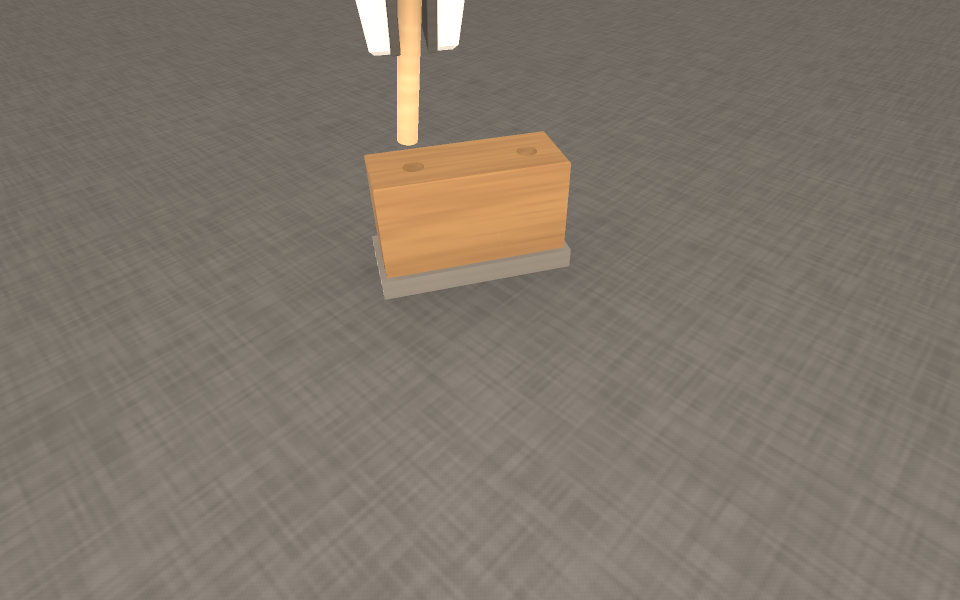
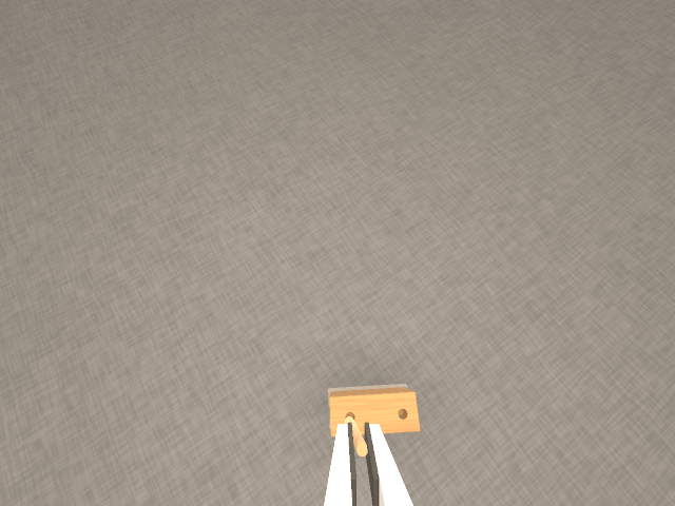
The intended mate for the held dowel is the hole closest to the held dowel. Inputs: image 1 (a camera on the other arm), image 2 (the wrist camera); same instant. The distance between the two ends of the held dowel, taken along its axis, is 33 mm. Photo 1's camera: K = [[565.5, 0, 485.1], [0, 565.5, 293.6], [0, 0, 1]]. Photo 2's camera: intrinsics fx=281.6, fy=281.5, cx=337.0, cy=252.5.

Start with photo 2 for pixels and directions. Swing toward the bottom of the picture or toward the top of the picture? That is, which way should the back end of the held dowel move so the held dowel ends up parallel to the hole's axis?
up
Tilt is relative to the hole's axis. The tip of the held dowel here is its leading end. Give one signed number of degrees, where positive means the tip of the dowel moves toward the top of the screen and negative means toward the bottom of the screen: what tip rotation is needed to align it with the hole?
-5
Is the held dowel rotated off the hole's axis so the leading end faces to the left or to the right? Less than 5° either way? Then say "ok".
left
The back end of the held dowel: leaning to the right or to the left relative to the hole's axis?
right
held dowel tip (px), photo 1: (407, 140)
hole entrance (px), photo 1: (413, 166)
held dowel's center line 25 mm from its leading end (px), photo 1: (409, 19)
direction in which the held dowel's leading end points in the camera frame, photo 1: [-0.11, 0.72, 0.68]
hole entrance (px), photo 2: (350, 417)
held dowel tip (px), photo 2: (349, 421)
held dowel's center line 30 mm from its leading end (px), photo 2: (360, 446)
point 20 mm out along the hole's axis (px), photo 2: (352, 426)
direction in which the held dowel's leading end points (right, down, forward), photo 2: [-0.11, 0.25, 0.96]
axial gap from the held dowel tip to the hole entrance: 7 mm
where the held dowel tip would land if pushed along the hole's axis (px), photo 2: (348, 418)
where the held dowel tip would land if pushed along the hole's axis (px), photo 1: (410, 168)
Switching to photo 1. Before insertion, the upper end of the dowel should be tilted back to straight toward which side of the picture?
Left
